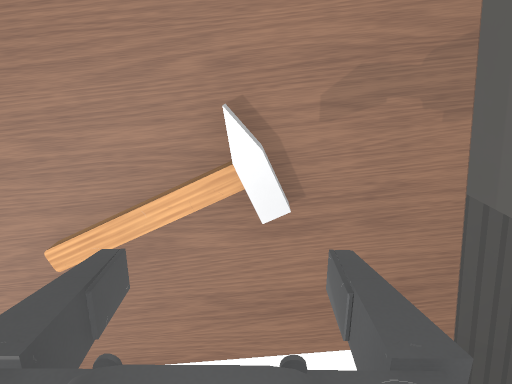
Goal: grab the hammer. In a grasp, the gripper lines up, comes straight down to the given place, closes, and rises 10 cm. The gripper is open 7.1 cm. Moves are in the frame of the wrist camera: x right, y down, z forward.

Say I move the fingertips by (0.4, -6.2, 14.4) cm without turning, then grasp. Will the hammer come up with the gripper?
Yes.

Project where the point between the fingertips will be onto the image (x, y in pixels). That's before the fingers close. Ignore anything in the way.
(247, 147)
